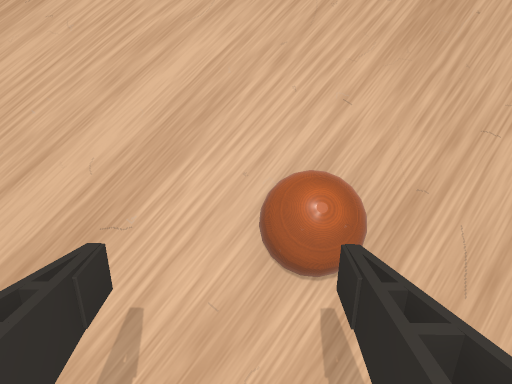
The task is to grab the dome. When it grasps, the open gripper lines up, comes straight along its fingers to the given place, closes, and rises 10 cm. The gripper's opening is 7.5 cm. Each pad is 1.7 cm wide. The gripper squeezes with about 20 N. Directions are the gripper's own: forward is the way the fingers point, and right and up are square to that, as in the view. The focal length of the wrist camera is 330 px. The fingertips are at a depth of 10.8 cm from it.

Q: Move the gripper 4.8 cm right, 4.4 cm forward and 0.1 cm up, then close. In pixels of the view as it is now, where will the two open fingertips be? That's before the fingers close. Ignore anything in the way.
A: [255, 209] and [420, 210]

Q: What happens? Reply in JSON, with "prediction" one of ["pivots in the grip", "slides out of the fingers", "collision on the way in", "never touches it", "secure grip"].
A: {"prediction": "secure grip"}

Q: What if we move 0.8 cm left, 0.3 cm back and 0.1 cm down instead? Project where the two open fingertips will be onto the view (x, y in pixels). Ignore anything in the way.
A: [80, 274] and [313, 275]

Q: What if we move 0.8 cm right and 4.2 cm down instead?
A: [148, 364] and [349, 364]

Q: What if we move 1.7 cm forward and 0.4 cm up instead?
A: [126, 231] and [328, 232]

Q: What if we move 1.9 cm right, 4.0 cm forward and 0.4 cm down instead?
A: [189, 223] and [357, 223]

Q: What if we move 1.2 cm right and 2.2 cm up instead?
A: [137, 203] and [384, 204]

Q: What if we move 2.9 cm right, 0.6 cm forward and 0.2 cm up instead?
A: [201, 251] and [419, 252]

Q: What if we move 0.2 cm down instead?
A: [110, 272] and [337, 273]
